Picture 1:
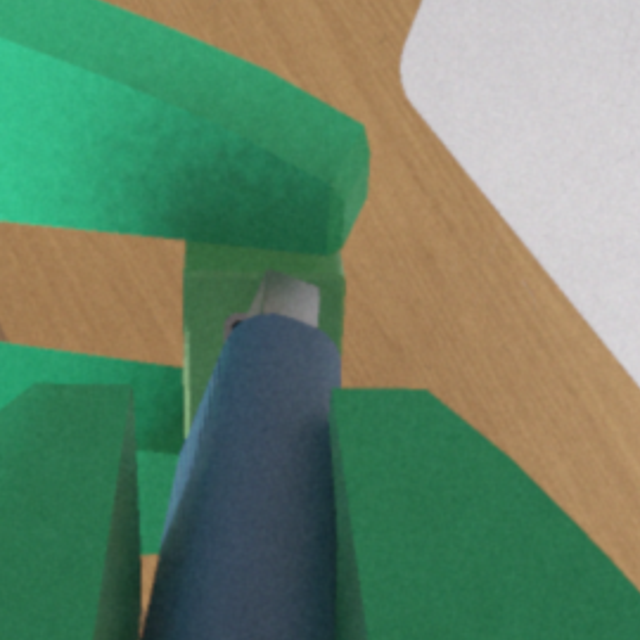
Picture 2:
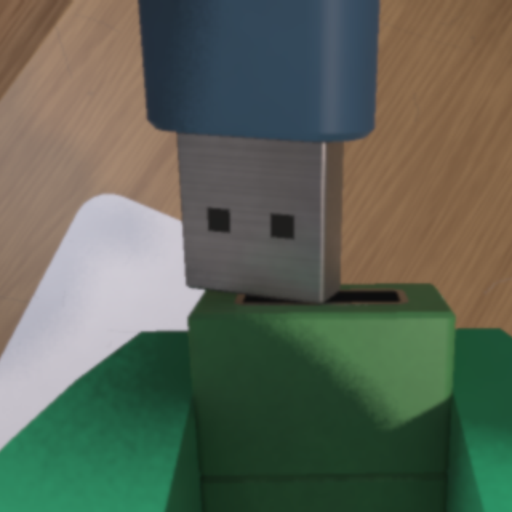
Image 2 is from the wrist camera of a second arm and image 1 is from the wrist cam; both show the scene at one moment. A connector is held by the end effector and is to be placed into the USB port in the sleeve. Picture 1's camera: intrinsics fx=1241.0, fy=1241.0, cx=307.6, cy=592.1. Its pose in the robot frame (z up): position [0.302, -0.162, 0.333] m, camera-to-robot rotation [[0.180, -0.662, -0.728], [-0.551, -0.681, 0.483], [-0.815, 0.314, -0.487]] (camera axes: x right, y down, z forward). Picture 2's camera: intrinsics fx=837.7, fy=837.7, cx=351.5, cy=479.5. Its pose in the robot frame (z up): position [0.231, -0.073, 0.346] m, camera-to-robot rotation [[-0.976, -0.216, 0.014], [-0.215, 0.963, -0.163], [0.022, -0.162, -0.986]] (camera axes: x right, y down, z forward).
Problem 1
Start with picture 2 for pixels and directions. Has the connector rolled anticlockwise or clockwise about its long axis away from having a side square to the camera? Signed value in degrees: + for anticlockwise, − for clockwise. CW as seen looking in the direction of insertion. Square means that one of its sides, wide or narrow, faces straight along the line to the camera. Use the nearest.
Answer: -23.3
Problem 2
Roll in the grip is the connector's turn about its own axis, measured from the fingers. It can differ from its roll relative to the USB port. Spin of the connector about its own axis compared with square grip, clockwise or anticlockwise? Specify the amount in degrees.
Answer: 19.6° clockwise
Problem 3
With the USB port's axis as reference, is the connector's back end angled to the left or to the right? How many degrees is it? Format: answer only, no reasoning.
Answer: 1.4° right
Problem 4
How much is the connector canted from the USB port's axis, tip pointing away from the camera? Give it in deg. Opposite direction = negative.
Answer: 4.6
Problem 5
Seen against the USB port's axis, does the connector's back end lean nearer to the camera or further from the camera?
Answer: Nearer
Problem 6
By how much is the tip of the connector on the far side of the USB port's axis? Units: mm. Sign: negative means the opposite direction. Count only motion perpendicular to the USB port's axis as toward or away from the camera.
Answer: 0
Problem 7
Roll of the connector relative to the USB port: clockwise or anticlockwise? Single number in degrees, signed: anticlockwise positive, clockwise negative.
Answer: -19.7
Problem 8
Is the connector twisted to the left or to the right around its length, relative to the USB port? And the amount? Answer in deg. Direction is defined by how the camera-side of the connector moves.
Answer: 19.7° left
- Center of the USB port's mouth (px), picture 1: [262, 390]
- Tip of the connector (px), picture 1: [266, 341]
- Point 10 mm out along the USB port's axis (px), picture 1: [264, 451]
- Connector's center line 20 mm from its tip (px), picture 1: [249, 476]
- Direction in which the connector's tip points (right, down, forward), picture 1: [0.03, -0.62, 0.78]
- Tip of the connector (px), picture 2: [263, 289]
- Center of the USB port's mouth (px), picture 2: [321, 297]
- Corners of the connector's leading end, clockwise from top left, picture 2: [184, 288], [209, 275], [341, 291], [323, 305]
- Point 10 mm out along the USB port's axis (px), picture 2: [320, 167]
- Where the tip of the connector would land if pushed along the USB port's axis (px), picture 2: [263, 297]
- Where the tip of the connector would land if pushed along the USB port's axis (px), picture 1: [266, 337]
